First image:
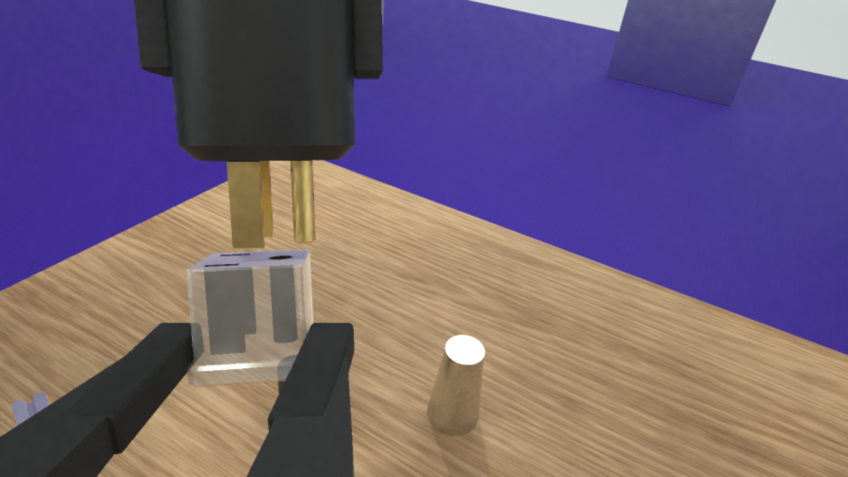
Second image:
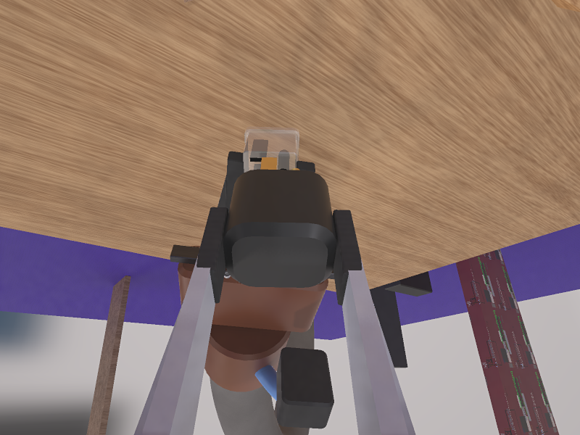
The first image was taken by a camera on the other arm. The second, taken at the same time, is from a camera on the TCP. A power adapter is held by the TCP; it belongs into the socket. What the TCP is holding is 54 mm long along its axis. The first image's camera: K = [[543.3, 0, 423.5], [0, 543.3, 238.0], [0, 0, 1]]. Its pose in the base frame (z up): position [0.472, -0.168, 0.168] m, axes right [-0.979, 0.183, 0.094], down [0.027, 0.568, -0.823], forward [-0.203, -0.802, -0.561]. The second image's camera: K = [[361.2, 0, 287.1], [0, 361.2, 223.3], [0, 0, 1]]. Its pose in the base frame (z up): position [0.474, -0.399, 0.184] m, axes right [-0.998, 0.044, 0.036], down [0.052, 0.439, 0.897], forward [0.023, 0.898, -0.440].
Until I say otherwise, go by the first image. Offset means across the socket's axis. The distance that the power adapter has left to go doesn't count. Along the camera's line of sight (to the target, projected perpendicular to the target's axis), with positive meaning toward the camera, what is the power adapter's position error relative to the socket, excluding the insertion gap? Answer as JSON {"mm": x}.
{"mm": -1.6}
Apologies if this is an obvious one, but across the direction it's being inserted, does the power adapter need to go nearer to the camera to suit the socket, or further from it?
nearer
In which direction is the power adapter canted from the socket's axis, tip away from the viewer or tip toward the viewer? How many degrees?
Away, 3°
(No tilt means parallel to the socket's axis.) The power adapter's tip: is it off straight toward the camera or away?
Away, by 3°.
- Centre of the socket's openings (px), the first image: [253, 258]
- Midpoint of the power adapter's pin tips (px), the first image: [278, 242]
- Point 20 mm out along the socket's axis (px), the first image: [246, 166]
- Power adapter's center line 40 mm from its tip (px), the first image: [268, 55]
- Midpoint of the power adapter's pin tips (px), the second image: [281, 171]
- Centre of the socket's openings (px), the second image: [269, 173]
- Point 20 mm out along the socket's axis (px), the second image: [267, 198]
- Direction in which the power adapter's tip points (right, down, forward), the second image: [0.00, -0.64, 0.77]
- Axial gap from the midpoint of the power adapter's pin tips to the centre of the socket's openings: 3.0 mm
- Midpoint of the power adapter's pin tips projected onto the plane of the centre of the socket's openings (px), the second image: [281, 168]
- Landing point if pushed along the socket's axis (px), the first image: [279, 255]
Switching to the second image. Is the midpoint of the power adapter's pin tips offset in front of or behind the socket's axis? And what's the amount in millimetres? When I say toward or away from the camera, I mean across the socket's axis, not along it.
In front, 2.8 mm
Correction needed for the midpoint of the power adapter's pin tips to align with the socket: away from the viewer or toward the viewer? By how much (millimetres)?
Away, 2.8 mm
